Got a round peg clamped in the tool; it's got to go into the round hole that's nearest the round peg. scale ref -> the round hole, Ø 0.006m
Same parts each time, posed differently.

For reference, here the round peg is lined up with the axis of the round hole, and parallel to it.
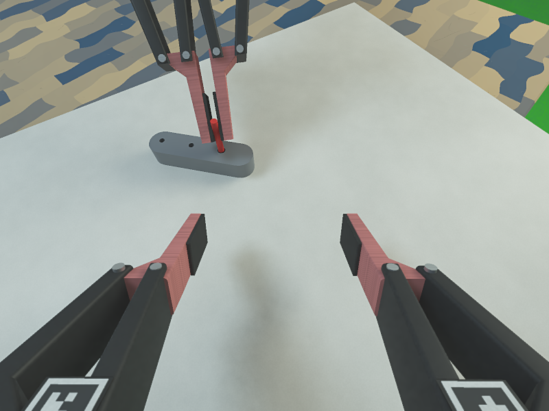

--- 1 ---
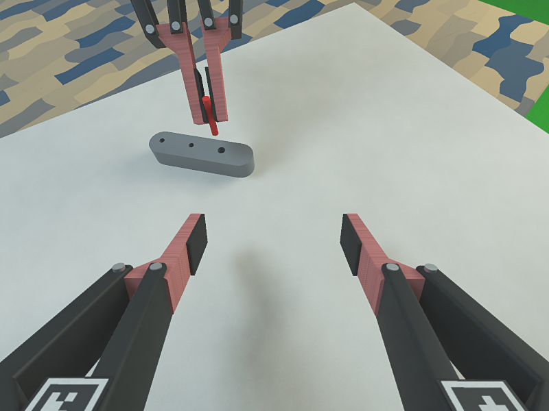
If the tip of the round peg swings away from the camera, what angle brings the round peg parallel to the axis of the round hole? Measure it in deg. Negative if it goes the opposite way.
2.3
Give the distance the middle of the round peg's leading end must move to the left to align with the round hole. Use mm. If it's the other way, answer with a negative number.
-1
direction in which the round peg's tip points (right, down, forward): [0.03, 0.51, 0.86]
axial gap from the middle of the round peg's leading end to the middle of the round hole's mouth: 17 mm

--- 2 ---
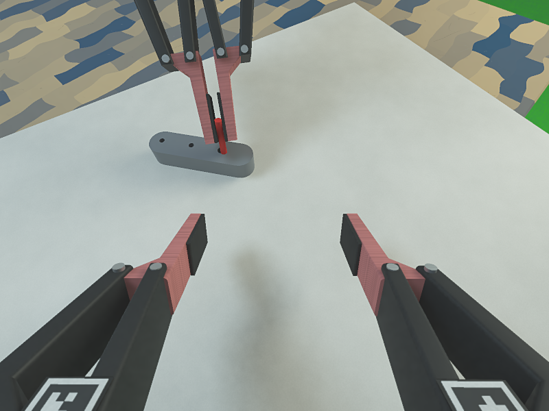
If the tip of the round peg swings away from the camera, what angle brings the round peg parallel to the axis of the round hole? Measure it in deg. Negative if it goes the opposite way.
5.3
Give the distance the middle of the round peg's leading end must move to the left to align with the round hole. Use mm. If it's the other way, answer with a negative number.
2
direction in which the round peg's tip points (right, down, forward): [0.00, 0.57, 0.82]
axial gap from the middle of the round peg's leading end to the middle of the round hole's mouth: 0 mm
